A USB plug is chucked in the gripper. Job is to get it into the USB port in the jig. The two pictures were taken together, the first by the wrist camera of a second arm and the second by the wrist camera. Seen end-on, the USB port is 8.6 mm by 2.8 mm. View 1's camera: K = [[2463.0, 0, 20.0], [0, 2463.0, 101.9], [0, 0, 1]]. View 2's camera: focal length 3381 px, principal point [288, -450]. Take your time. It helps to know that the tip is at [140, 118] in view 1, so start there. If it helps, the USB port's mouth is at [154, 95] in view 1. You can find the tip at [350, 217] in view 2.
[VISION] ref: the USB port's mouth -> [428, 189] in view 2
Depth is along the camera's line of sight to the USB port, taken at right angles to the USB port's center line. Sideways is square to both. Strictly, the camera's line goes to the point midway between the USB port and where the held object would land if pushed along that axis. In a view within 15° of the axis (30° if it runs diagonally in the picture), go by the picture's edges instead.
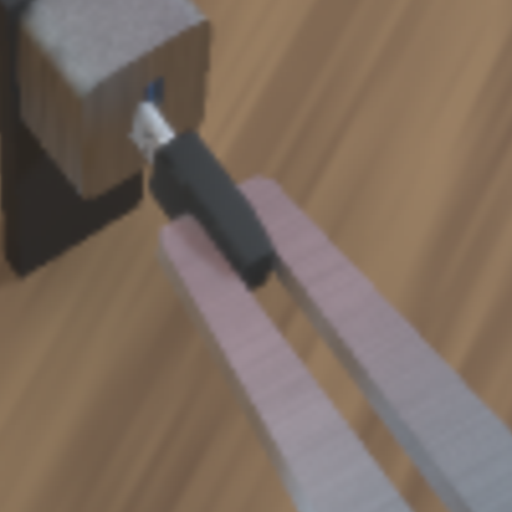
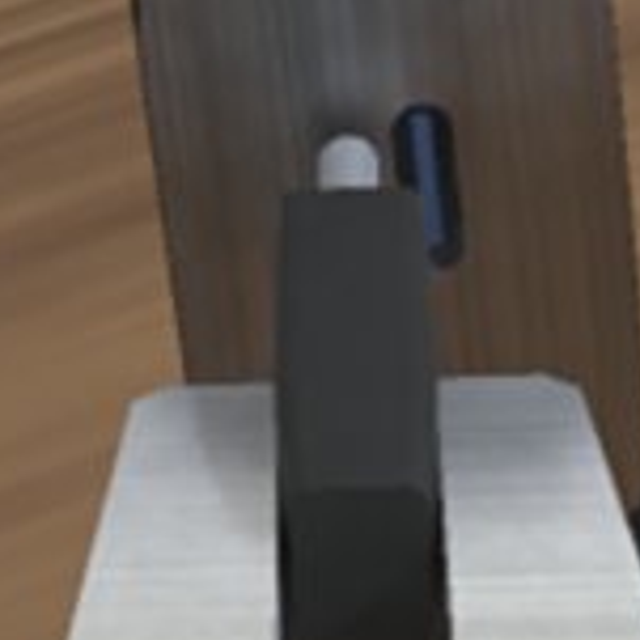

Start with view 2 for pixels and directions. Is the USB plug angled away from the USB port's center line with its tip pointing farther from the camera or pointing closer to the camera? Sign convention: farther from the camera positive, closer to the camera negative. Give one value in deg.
-1
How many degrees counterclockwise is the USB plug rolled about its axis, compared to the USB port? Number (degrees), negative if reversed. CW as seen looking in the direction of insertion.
-5
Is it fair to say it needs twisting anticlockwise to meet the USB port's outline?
Yes
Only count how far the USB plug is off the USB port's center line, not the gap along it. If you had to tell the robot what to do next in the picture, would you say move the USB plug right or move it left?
I'd say move it right.
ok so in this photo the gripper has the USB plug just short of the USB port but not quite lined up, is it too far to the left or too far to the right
too far to the left
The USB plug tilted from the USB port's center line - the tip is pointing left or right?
right
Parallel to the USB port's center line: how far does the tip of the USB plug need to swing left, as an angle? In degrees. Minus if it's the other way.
2
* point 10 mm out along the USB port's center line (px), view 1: [199, 150]
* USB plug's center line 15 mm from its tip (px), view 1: [204, 205]
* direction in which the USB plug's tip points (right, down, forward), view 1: [-0.53, -0.74, 0.41]
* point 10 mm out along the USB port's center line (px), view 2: [446, 309]
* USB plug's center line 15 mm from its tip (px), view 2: [356, 414]
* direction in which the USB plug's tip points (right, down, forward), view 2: [0.00, -0.34, 0.94]
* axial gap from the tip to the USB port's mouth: 1.8 mm
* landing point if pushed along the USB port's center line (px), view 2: [348, 197]
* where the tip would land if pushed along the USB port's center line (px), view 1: [132, 109]
